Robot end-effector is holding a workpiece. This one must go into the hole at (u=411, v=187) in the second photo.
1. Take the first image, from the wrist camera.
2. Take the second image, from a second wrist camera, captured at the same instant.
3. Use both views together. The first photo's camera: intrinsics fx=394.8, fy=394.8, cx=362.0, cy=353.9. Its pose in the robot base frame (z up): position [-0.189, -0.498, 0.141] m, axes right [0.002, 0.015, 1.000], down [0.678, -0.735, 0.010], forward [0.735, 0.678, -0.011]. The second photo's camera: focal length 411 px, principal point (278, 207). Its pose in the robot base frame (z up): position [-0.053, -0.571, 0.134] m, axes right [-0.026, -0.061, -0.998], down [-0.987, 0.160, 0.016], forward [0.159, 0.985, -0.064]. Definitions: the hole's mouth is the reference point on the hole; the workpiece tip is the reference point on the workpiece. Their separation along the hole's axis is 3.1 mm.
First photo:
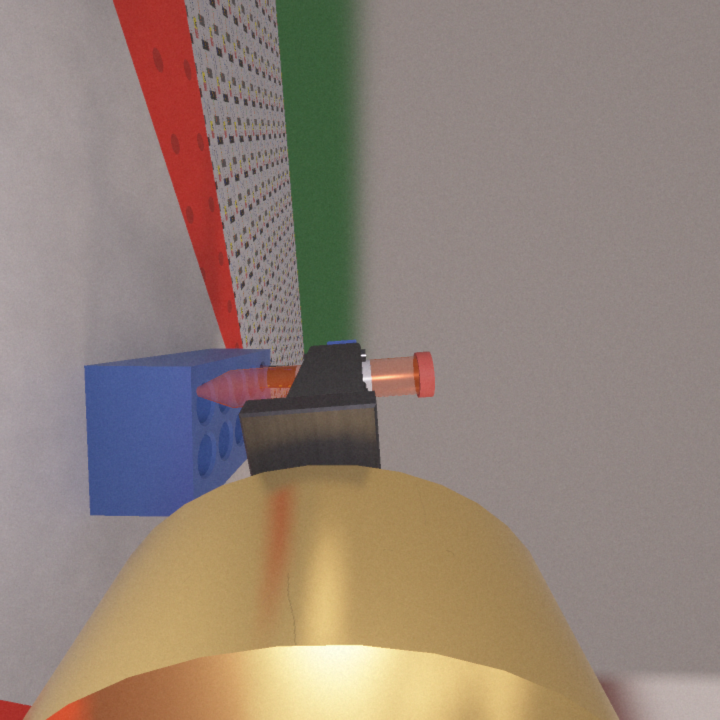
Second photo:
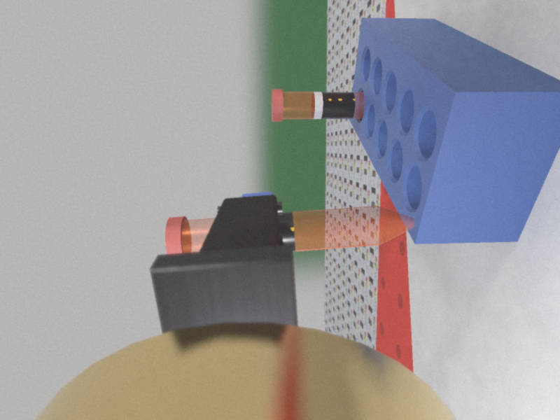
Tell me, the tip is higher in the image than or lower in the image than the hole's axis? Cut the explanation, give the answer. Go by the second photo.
lower

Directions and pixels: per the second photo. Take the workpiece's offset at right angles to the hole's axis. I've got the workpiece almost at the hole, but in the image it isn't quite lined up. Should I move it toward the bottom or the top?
top

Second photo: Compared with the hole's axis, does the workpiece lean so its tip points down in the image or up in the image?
up

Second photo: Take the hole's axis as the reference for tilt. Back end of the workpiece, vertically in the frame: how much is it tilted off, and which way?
3°, down

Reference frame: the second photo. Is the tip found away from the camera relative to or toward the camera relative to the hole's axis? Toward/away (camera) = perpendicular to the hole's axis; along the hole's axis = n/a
toward

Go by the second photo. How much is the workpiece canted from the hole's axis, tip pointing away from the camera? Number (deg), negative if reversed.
-4

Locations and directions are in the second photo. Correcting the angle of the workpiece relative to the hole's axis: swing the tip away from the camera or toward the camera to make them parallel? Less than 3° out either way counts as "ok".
away
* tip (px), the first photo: (198, 391)
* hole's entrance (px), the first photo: (206, 402)
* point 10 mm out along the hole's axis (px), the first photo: (224, 403)
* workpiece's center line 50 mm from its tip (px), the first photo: (297, 384)
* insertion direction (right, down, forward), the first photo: [-1.00, -0.01, 0.01]
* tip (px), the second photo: (413, 222)
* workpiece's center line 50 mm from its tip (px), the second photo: (309, 230)
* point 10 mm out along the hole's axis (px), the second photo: (392, 188)
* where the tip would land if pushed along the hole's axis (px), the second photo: (419, 222)
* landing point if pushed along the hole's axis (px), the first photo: (192, 391)

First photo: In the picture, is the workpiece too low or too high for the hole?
It's too high in the picture.

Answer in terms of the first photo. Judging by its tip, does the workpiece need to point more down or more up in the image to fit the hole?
up
